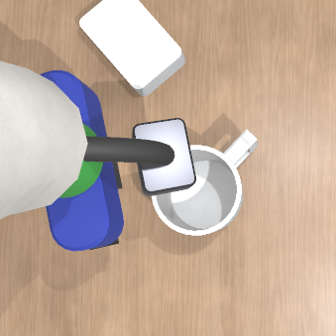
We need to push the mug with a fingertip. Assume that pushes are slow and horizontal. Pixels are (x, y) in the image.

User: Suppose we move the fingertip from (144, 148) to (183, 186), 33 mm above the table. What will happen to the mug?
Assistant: It slides, and turns counterclockwise by about 40° (seen from above).
